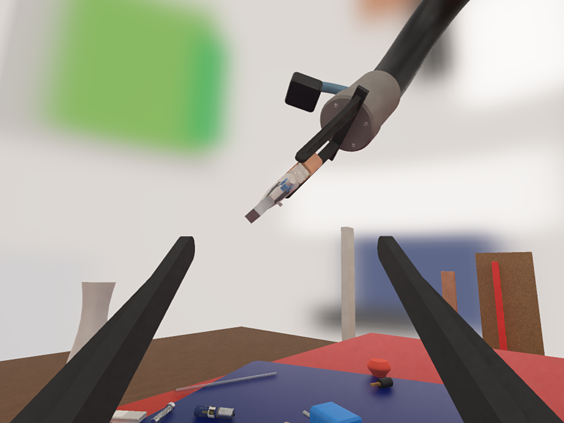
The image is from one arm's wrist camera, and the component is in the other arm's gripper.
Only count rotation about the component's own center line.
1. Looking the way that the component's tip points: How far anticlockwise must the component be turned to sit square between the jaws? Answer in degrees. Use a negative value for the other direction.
-18.7
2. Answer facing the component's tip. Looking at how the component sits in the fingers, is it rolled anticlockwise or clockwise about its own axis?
Clockwise
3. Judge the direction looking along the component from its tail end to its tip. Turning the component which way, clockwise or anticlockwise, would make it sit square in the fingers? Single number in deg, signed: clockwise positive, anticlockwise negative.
18.7
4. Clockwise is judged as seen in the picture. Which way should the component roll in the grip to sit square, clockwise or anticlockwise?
Anticlockwise
